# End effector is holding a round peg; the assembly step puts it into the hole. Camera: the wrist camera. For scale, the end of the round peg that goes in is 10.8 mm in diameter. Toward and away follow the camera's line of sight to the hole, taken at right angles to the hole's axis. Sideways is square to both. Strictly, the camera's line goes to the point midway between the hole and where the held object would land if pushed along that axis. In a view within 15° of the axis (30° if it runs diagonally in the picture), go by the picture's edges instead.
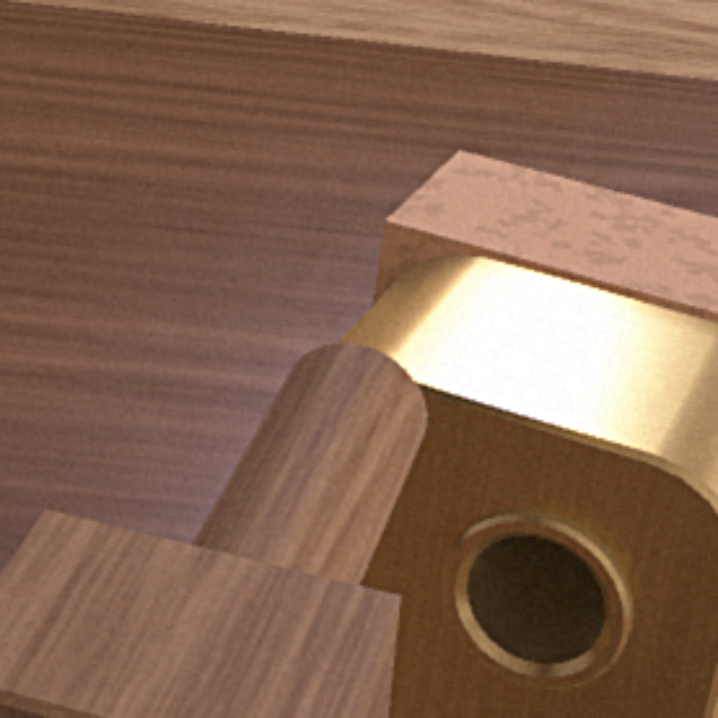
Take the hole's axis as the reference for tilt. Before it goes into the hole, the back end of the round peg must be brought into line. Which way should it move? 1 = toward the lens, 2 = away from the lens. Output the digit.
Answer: 1

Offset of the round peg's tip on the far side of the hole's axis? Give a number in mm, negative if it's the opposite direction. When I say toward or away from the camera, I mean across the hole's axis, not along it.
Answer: -10.4

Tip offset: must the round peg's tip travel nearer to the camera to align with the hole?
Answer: no

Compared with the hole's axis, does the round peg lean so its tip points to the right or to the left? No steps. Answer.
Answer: left

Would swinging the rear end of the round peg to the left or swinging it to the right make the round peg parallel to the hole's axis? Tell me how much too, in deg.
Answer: left, 8.0 deg
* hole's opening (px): (532, 605)
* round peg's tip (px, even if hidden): (357, 403)
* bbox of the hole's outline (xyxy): [464, 540, 602, 669]
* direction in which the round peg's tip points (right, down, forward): [0.31, -0.41, 0.86]
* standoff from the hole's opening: 7.6 mm
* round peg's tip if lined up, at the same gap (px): (504, 655)
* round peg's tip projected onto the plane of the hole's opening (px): (391, 363)
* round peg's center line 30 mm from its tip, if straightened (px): (182, 602)
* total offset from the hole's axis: 21.8 mm
